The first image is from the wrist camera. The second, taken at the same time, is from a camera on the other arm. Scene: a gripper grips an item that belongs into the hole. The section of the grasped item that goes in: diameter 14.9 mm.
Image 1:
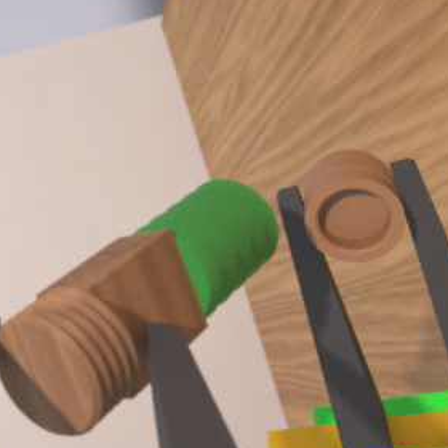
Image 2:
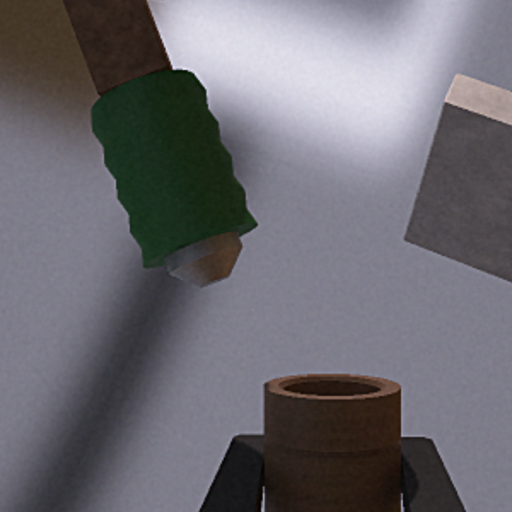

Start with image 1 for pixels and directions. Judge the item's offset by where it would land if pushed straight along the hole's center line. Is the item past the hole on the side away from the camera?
No
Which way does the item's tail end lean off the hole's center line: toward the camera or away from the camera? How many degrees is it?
Away, 0.7 degrees
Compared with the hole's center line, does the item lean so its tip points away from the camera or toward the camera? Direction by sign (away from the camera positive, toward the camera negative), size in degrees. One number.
-0.7
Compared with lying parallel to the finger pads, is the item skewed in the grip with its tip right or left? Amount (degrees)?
Right, 35.6 degrees
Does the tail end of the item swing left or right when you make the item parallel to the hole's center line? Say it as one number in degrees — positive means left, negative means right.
-22.0
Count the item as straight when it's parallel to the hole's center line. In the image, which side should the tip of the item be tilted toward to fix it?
Left
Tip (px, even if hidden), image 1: [244, 213]
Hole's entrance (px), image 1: [354, 221]
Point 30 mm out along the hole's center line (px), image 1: [362, 274]
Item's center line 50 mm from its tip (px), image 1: [134, 303]
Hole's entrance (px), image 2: [331, 385]
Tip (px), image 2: [214, 281]
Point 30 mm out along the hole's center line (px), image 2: [331, 209]
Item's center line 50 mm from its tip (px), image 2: [124, 43]
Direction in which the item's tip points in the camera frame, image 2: [0.36, 0.93, -0.09]
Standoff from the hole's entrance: 17 mm
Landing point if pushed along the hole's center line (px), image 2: [215, 369]
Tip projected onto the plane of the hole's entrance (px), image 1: [247, 189]
